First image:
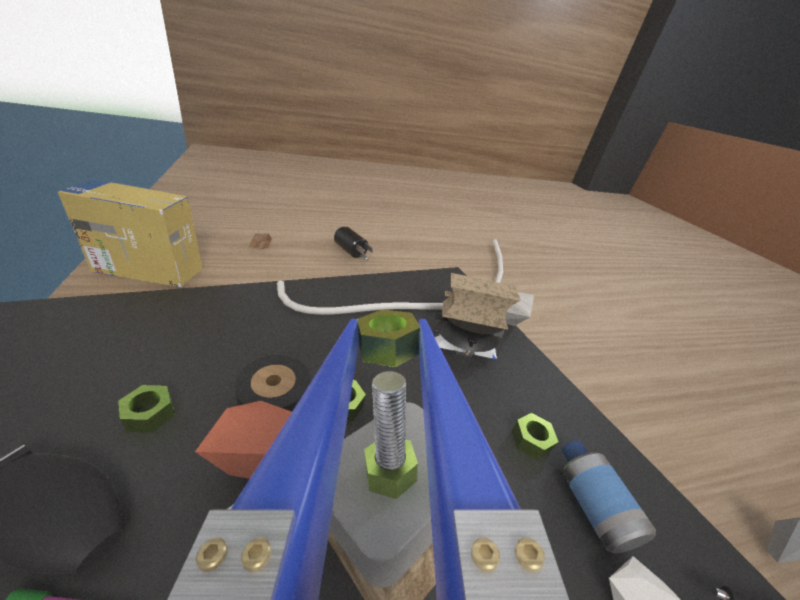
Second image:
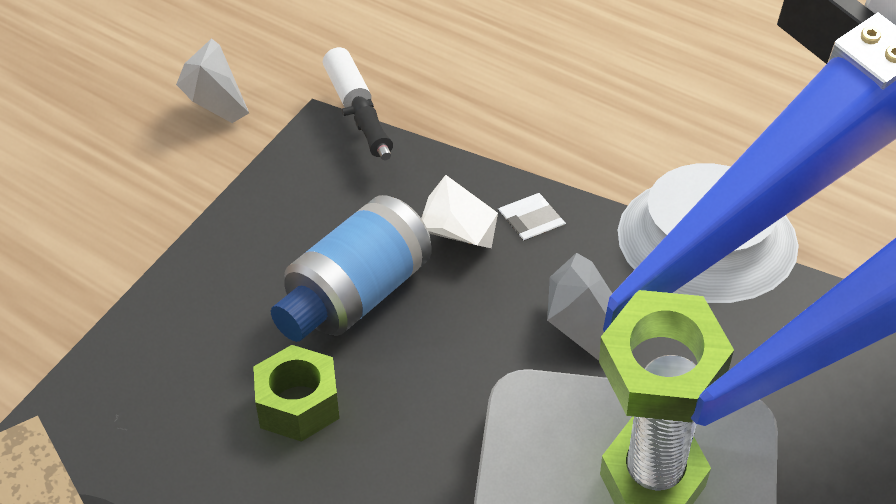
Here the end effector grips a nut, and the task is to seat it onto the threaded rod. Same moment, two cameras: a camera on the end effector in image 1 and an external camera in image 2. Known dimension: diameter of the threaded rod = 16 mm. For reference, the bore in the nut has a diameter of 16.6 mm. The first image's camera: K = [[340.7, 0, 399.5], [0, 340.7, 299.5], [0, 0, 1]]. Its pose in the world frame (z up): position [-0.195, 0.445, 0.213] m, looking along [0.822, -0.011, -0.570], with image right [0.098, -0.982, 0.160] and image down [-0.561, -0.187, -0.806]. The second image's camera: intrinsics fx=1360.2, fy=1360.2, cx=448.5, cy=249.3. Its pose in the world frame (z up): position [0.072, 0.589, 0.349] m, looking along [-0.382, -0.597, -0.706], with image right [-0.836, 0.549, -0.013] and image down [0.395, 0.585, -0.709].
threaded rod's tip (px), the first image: (389, 381)
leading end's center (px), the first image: (388, 349)
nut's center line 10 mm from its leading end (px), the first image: (388, 330)
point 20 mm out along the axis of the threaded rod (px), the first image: (388, 344)
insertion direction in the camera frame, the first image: [0.00, 0.90, 0.43]
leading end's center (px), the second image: (662, 368)
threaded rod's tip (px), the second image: (672, 382)
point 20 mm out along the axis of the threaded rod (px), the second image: (681, 343)
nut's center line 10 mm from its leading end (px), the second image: (665, 350)
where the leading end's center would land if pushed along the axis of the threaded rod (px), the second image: (657, 394)
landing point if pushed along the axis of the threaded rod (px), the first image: (389, 374)
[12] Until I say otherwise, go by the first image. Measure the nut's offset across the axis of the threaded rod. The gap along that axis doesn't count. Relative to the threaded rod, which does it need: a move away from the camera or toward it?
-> toward
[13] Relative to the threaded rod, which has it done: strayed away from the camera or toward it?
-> away
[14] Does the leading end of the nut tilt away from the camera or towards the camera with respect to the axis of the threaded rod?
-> towards
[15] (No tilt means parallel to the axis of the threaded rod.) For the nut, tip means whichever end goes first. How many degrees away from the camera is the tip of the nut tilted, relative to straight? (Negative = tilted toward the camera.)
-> -2°
